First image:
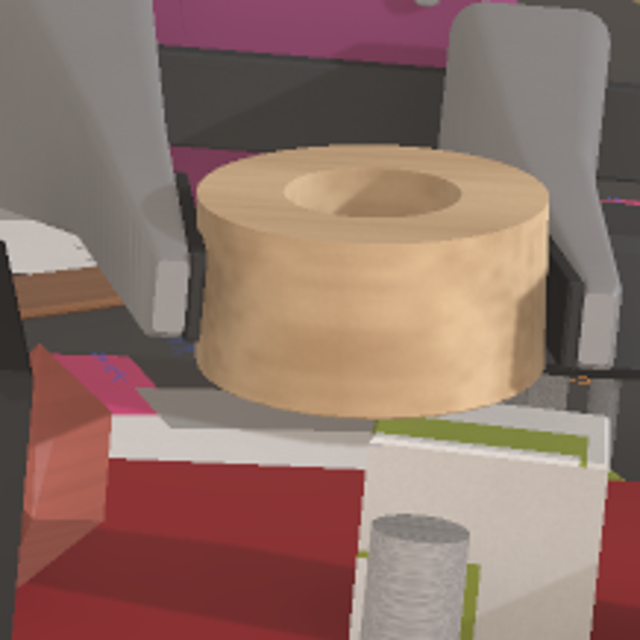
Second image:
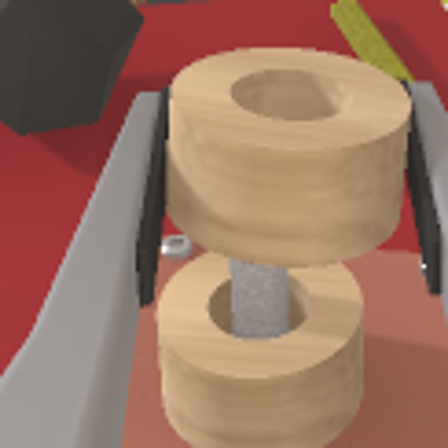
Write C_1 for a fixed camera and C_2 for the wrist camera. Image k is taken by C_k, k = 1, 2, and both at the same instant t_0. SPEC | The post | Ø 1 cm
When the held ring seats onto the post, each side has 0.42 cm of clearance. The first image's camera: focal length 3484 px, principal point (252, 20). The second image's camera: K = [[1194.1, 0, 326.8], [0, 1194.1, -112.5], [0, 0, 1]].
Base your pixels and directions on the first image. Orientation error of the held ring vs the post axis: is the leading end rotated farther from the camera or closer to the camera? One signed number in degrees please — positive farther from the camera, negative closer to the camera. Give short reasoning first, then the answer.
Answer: Leading end at (370, 360)
10 mm back along its center line: (371, 269)
If it were straight, that would be at (379, 267)
The difference has a component of 2.0 px closer to the camera
At about 2.0 px/mm, that's 2.0 / 2.0 = 1.0 mm
Its top leans asin(1.0 / 10) = 6° that way, so its leading end points farther from the camera
Answer: +6

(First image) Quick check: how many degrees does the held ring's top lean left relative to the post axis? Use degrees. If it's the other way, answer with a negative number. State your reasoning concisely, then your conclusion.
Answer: Leading end at (370, 360)
10 mm back along its center line: (371, 269)
If it were straight, that would be at (379, 267)
The difference has a component of 7.6 px left
At about 9.62 px/mm, that's 7.6 / 9.62 = 0.8 mm
Its top leans asin(0.8 / 10) = 5° that way, so its leading end points right
Answer: +5

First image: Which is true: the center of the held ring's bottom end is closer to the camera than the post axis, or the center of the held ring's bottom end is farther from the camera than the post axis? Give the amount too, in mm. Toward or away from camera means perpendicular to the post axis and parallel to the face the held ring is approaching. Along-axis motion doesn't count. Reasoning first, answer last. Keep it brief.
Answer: The first image: leading end at (370, 360), post at (420, 528)
The second image: leading end at (283, 202), post at (256, 211)
Let g be the gap along the axis, d the offset away from the first image's camera, and s the offset to the right in the first image
s ≈ -6.9 mm
In the first image it looks 16.7 mm out along the axis: 0.96 g + 0.28 d = 16.7
In the second image it looks 1.0 mm out along the axis: 0.82 g - 0.56 d + 0.09 s = 1.0
Solving: g = 12.8 mm, d = 15.8 mm
Answer: farther, 15.8 mm

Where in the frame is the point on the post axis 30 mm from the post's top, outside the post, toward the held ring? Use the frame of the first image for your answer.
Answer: (450, 237)

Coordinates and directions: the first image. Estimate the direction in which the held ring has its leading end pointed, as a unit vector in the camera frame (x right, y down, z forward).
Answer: [-0.01, 0.97, 0.23]

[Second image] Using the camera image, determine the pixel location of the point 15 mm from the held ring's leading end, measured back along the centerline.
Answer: (289, 114)

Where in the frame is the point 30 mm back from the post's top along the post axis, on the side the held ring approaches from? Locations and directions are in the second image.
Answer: (250, 55)

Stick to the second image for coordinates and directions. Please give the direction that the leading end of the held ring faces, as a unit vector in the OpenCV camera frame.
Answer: [-0.07, 0.97, 0.25]

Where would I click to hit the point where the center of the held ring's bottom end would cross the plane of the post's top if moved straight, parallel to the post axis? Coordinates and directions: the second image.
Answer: (285, 271)

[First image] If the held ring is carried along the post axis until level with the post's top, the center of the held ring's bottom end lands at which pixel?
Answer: (358, 479)

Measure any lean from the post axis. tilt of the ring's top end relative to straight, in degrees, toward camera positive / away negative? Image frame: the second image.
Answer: -5°

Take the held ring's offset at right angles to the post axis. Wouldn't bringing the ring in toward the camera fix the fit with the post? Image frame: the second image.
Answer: No

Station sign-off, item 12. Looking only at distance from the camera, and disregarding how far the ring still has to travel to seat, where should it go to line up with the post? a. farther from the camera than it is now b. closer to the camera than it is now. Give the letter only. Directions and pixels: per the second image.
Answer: a
